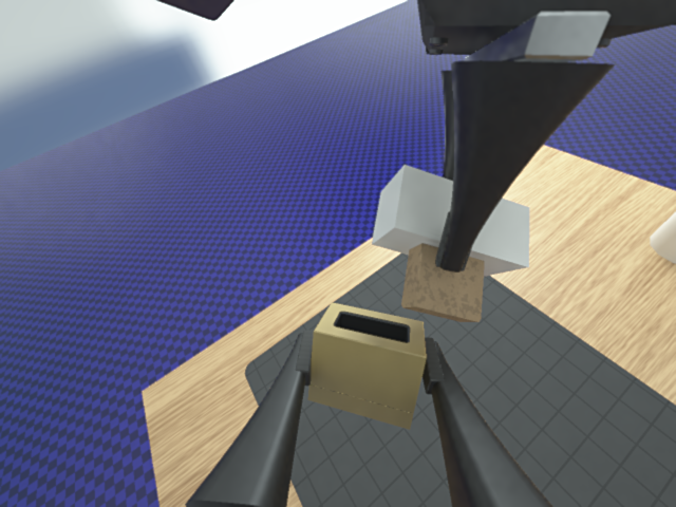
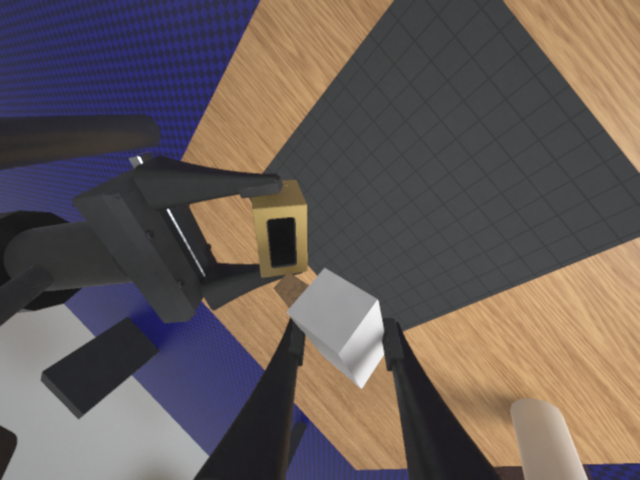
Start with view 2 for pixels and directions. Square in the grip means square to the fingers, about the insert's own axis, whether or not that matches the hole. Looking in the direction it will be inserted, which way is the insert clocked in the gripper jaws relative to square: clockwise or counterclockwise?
Counterclockwise
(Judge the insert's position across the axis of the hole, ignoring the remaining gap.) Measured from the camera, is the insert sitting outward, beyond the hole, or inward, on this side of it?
Outward
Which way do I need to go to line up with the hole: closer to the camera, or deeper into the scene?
Closer to the camera.
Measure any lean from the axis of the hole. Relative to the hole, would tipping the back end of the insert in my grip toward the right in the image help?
No
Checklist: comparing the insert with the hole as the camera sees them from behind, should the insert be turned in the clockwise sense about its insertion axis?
Yes
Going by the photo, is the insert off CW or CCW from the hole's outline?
It's off 22.8° CCW.
